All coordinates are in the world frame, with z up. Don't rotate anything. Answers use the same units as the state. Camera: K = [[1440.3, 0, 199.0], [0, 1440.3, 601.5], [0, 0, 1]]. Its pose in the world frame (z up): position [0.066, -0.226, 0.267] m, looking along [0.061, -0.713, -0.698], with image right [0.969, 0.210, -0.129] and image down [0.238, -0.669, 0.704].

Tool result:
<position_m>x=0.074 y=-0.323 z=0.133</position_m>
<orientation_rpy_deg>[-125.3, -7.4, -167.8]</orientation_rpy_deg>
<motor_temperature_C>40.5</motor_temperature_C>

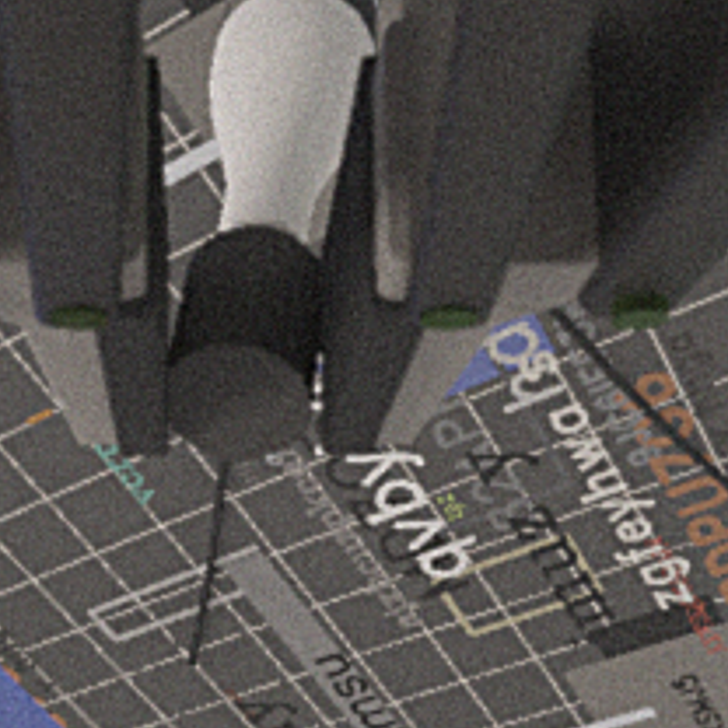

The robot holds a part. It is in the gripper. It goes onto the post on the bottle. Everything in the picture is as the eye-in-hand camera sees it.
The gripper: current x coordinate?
0.074
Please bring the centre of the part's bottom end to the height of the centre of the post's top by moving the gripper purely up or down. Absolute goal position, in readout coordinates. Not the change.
x=0.074 y=-0.323 z=0.127
